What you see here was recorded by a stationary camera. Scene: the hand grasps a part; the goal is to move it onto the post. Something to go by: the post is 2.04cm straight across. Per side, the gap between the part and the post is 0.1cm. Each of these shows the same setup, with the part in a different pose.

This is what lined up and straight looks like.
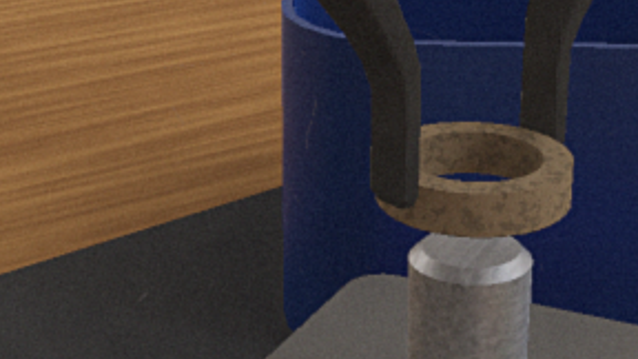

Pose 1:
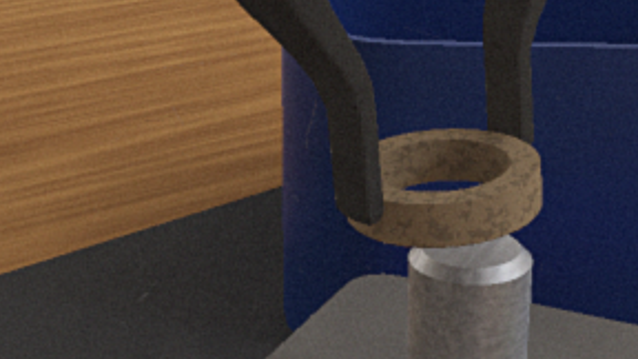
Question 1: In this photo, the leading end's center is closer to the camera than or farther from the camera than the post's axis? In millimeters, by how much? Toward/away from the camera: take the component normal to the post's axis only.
1.7 mm closer
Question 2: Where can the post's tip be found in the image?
x=471, y=246
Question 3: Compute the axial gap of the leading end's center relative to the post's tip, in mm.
7.6

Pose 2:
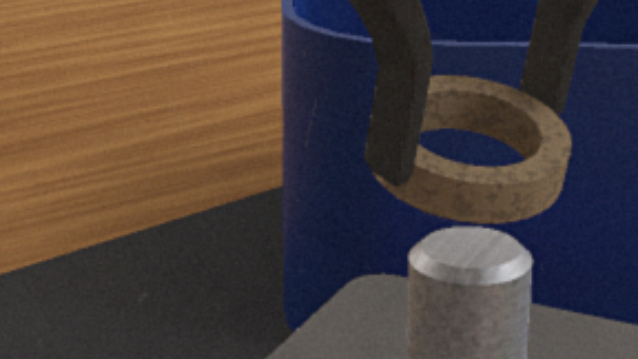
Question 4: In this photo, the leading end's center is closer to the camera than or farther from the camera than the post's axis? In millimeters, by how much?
2.1 mm closer
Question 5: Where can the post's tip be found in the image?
x=471, y=246
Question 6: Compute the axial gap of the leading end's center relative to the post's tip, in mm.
15.0

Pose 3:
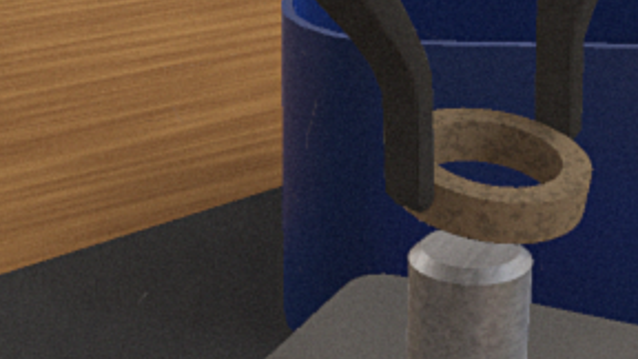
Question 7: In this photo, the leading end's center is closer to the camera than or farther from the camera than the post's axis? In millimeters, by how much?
1.8 mm closer
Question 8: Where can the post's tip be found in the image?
x=471, y=246
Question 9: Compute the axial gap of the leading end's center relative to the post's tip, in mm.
10.3

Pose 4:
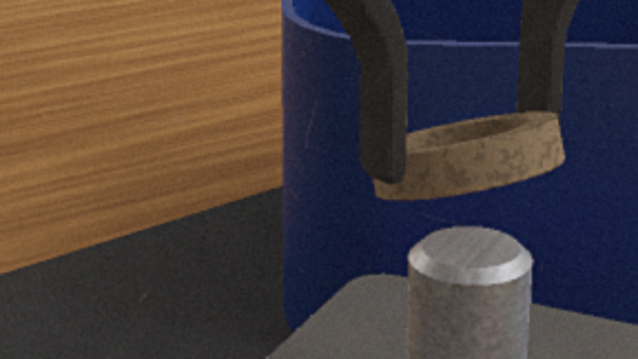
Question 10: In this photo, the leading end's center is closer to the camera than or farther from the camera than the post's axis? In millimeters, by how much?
4.8 mm farther
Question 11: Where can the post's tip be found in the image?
x=471, y=246
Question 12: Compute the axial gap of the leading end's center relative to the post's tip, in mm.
10.4

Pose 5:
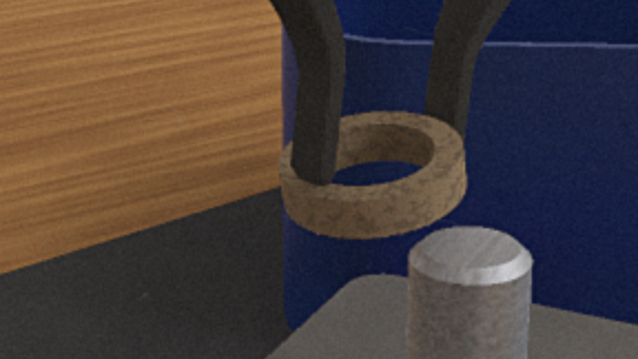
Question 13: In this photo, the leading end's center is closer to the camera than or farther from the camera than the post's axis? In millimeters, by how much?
14.6 mm farther
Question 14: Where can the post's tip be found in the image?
x=471, y=246
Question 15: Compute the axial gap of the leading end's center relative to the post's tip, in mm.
3.2

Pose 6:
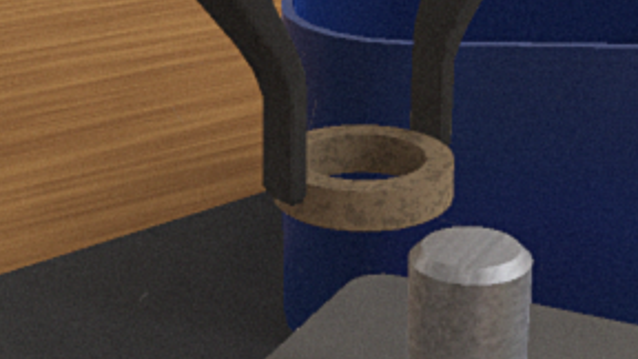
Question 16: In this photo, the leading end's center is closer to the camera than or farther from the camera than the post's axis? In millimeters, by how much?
20.1 mm farther
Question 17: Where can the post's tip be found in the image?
x=471, y=246
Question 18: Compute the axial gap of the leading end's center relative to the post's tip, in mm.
0.2
